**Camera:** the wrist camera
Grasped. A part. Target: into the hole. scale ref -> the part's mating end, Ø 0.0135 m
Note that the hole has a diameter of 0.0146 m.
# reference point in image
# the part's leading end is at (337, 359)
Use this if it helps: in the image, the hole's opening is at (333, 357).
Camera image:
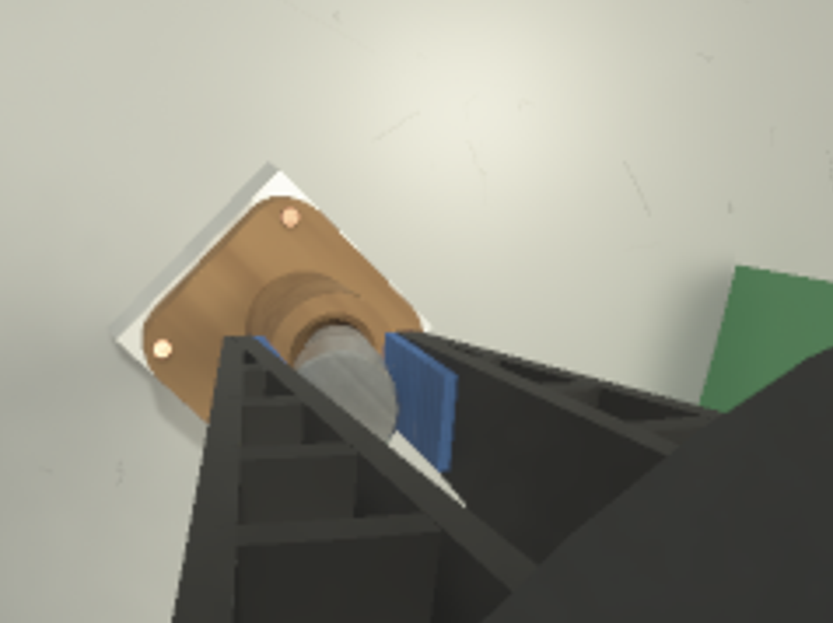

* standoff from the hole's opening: 1.6 mm
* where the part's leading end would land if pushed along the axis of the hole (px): (335, 357)
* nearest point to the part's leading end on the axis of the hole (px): (335, 359)
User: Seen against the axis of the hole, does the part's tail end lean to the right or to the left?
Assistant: left
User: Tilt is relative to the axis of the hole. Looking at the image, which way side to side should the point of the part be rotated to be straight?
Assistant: Left
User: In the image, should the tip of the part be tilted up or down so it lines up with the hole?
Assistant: up
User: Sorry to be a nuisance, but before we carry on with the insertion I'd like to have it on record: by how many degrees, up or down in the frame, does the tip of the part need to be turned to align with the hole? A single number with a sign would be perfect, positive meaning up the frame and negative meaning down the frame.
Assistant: +8°
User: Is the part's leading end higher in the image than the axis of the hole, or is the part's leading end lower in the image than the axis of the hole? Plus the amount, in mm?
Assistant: 0.0 mm
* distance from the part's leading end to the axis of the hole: 0.4 mm
